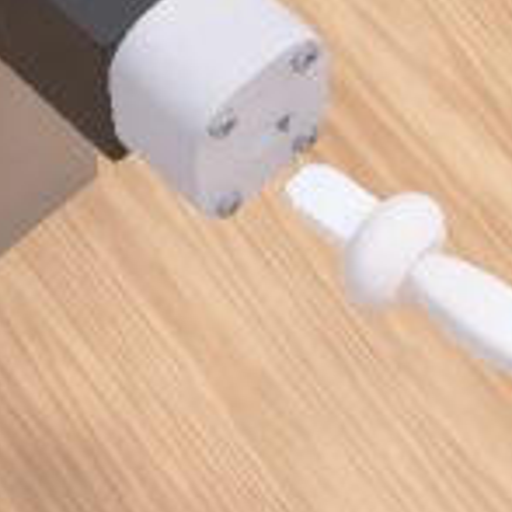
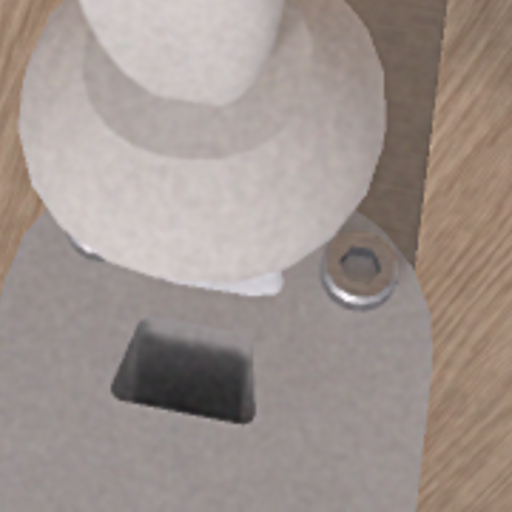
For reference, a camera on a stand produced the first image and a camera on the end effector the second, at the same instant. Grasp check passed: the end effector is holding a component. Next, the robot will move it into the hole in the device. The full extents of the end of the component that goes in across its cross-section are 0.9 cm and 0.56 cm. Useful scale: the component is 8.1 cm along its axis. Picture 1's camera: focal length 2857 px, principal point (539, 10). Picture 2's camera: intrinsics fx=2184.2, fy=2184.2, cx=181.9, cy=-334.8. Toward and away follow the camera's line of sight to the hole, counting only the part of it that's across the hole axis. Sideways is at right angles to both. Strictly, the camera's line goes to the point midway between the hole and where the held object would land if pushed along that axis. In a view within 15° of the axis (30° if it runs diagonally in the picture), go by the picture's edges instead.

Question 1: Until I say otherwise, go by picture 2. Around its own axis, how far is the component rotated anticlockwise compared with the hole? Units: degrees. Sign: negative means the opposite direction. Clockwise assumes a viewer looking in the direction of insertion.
-1

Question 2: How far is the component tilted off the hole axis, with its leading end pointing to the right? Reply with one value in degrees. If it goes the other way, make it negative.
6

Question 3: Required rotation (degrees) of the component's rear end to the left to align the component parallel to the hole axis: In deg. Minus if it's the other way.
-6

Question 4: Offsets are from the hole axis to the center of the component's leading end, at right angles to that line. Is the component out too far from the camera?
Yes
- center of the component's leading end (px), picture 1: (295, 180)
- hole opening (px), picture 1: (269, 138)
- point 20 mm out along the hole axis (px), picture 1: (357, 216)
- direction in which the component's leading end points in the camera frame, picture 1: [-0.79, -0.53, 0.30]
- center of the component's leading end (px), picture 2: (218, 263)
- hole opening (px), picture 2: (189, 367)
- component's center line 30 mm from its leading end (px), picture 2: (193, 15)
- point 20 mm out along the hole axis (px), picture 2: (205, 231)
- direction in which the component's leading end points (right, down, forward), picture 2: [0.06, 0.64, 0.77]
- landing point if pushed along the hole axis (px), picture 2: (212, 307)
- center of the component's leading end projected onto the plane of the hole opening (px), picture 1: (266, 154)

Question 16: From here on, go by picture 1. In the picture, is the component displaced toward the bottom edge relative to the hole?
Yes
